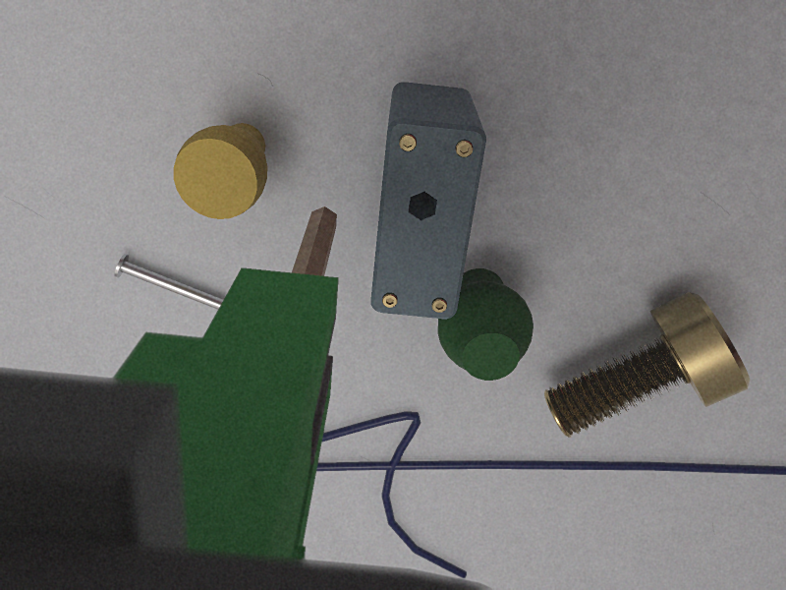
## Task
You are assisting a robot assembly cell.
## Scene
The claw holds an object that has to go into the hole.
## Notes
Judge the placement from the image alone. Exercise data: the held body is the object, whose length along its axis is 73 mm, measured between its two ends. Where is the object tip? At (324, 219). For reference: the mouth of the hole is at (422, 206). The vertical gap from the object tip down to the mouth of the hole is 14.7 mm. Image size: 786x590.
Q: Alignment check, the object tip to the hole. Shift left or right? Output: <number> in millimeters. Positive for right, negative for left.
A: 24.6
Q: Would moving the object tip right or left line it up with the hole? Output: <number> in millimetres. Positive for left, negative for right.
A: -24.6
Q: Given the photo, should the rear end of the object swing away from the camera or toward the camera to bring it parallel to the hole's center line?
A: toward
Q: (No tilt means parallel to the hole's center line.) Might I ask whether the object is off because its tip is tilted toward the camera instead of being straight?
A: Yes
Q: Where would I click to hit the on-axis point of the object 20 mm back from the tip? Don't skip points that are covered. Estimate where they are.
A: (313, 257)
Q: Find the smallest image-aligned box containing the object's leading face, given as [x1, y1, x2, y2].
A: [311, 206, 336, 231]
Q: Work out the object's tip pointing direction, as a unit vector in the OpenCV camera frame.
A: [0.03, -0.52, 0.85]
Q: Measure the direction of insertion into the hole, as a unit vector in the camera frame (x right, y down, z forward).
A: [0.03, -0.49, 0.87]
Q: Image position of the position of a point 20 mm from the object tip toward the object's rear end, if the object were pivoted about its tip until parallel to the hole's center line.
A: (313, 254)
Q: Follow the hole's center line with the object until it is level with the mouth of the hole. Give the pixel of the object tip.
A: (330, 198)
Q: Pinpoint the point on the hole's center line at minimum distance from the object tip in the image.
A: (423, 227)
